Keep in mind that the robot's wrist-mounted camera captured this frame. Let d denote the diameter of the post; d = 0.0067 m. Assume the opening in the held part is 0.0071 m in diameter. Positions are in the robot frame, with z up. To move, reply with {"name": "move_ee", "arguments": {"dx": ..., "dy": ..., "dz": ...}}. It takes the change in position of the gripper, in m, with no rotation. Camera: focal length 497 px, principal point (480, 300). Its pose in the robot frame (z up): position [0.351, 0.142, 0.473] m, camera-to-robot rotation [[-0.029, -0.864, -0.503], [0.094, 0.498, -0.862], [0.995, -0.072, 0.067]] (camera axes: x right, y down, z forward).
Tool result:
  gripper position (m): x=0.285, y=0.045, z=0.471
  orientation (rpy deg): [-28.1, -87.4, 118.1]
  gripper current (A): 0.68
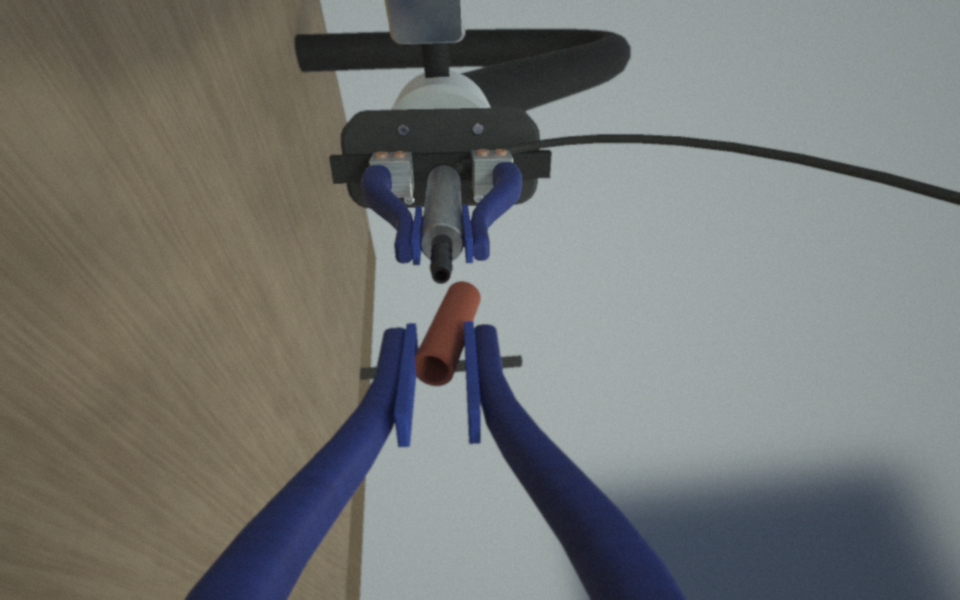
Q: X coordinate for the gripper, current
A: 0.285

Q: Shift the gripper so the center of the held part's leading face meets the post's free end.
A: {"name": "move_ee", "arguments": {"dx": 0.004, "dy": -0.006, "dz": -0.006}}

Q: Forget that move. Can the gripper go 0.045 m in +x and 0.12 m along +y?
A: {"name": "move_ee", "arguments": {"dx": 0.045, "dy": 0.120, "dz": 0.000}}
